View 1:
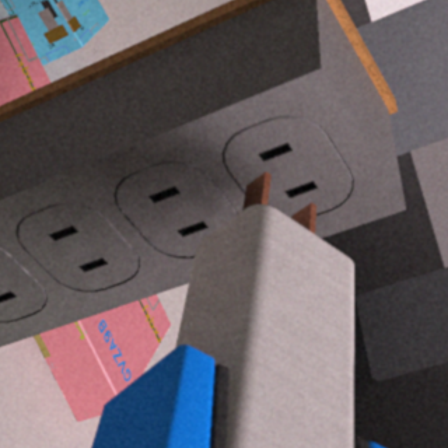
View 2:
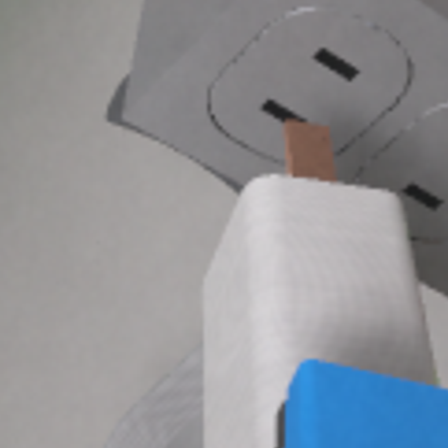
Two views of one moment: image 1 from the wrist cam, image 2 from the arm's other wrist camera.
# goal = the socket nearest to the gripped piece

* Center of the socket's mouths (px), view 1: (288, 171)
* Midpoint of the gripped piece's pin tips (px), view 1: (281, 194)
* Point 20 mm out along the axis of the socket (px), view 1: (288, 240)
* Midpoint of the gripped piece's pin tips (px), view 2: (291, 154)
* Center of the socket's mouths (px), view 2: (309, 89)
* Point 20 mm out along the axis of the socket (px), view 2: (311, 189)
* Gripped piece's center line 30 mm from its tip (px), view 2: (310, 342)
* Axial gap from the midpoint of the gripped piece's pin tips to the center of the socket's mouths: 10.7 mm
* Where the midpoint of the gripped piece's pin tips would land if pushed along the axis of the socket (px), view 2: (291, 103)
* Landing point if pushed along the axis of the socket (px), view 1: (282, 159)
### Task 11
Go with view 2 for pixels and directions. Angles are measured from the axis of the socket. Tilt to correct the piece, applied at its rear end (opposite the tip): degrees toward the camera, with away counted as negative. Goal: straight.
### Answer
3°
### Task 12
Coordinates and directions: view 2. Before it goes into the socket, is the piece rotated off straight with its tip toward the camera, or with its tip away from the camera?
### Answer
It's rotated with its tip toward the camera.
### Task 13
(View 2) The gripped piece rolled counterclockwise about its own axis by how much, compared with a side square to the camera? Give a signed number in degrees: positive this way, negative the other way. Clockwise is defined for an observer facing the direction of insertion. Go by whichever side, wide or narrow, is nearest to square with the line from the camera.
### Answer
-22
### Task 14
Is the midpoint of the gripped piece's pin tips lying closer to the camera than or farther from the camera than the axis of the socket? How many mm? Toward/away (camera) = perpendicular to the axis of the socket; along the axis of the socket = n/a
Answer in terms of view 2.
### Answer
Farther, 2.7 mm
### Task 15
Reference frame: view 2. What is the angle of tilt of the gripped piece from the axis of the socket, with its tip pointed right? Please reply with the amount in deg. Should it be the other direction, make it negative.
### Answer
-4
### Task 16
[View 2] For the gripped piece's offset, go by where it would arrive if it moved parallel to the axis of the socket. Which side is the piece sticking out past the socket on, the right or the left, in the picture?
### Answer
left
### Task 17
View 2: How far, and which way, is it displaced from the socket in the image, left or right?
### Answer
2.7 mm left
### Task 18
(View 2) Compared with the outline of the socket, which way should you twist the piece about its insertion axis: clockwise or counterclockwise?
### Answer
Twist it clockwise.
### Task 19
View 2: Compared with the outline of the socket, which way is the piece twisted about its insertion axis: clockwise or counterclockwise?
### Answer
It's twisted counterclockwise.
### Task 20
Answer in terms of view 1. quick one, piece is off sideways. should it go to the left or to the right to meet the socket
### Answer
to the right
